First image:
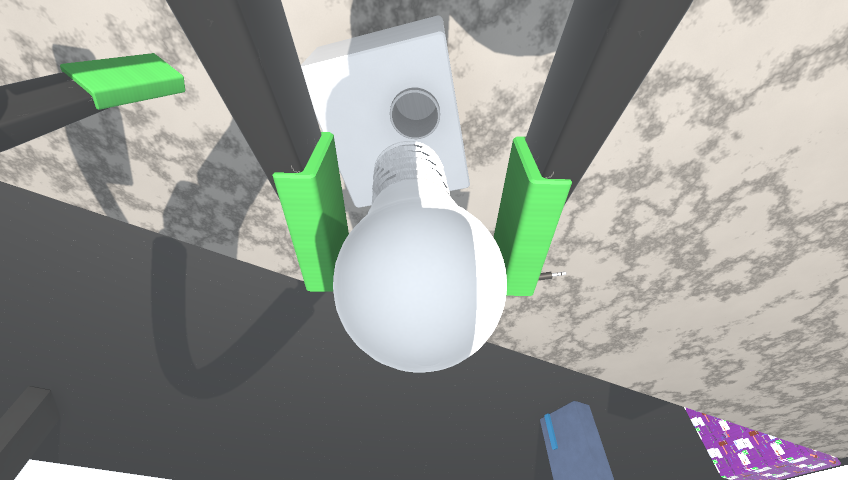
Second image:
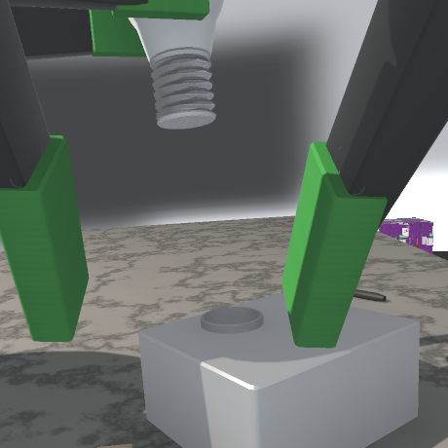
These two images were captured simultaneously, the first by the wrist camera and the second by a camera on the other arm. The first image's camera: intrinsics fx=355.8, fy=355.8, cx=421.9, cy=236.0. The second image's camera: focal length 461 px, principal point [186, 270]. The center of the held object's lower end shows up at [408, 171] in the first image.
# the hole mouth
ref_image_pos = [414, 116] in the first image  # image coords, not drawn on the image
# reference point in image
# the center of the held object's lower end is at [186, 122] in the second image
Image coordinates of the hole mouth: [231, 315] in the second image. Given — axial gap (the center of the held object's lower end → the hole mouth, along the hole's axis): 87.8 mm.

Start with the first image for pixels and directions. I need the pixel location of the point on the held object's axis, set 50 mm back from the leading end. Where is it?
[419, 271]
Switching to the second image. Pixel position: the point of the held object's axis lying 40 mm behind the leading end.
[176, 24]
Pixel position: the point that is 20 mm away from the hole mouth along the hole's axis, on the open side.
[228, 273]
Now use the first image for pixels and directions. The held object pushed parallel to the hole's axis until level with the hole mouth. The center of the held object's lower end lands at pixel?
[414, 88]
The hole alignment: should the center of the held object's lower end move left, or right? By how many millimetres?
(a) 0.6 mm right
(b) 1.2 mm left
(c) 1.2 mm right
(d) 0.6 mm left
c
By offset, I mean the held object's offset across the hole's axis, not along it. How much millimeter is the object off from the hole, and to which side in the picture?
1.2 mm to the left
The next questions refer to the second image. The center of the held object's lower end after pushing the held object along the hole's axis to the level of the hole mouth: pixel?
[201, 320]
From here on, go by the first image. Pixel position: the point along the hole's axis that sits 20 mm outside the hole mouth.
[413, 130]
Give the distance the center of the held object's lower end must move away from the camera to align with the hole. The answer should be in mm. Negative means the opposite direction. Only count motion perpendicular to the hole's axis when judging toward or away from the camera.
15.3
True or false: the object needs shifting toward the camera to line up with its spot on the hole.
False
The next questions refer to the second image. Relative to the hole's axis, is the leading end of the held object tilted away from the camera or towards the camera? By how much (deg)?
towards, 5 degrees
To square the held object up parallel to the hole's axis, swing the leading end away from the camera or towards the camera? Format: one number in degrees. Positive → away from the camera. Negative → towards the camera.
5
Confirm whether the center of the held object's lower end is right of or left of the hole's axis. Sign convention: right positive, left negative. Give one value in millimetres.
-14.1
